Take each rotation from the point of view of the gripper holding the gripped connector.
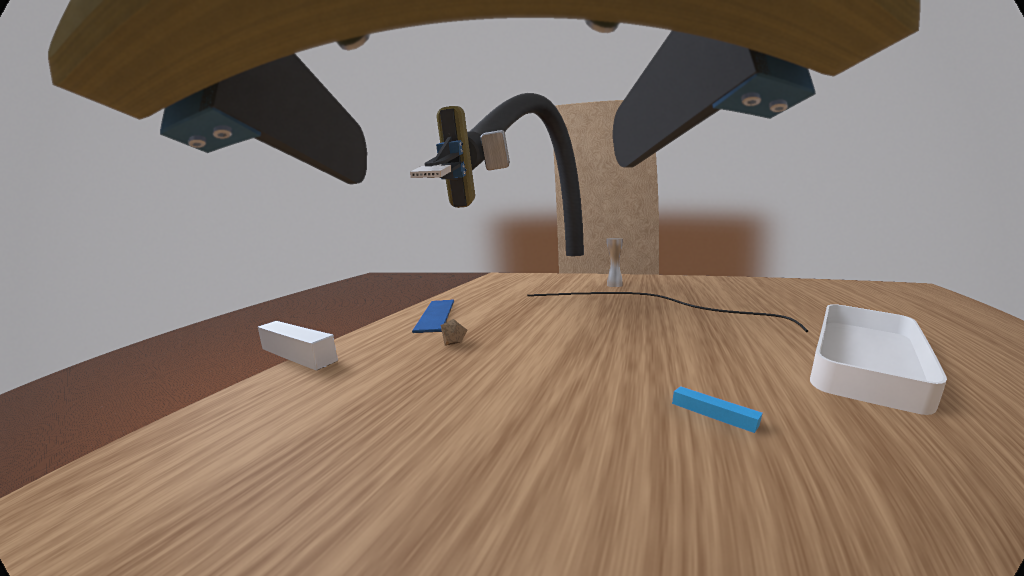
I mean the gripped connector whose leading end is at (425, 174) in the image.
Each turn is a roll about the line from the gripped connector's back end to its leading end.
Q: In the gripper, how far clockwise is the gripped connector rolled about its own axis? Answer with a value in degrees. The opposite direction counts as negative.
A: -5
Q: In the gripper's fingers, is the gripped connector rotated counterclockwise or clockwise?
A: Counterclockwise
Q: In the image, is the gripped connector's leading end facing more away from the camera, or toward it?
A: Toward
